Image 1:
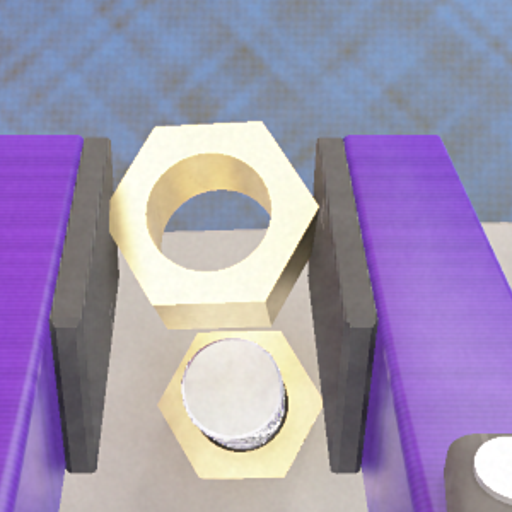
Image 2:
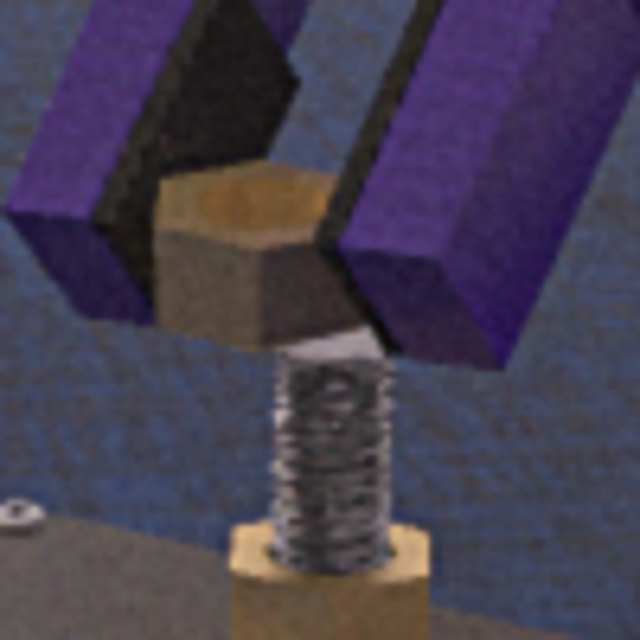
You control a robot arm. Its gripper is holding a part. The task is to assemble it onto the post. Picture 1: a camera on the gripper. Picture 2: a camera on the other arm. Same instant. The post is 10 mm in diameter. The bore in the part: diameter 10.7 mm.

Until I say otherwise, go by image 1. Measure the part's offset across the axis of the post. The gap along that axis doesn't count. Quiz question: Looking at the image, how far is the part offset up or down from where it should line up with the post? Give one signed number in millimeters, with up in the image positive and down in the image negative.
+13 mm
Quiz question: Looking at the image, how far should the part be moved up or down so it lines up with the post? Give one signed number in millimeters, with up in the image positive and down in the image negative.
-13 mm
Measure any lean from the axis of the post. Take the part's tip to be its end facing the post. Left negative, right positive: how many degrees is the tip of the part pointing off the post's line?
3°
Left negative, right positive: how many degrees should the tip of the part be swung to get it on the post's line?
-3°
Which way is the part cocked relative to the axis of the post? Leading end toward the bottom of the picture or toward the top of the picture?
down
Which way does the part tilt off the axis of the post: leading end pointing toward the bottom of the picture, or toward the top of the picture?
down
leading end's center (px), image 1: (219, 244)
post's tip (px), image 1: (231, 387)
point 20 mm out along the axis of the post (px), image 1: (218, 361)
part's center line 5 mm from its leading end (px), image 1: (212, 225)
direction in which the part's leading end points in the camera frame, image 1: [0.11, 0.31, 0.95]
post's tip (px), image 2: (334, 339)
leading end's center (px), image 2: (261, 305)
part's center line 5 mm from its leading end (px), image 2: (261, 245)
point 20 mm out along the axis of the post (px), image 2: (338, 99)
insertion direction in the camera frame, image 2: [-0.01, 0.99, 0.14]
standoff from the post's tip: 6 mm
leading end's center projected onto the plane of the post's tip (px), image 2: (260, 382)
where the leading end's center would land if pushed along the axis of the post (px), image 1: (223, 258)
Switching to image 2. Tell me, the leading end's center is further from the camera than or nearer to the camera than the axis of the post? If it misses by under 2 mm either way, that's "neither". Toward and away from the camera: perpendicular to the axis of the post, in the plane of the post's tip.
nearer
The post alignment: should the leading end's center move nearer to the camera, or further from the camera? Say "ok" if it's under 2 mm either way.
further
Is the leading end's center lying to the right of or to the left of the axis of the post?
left
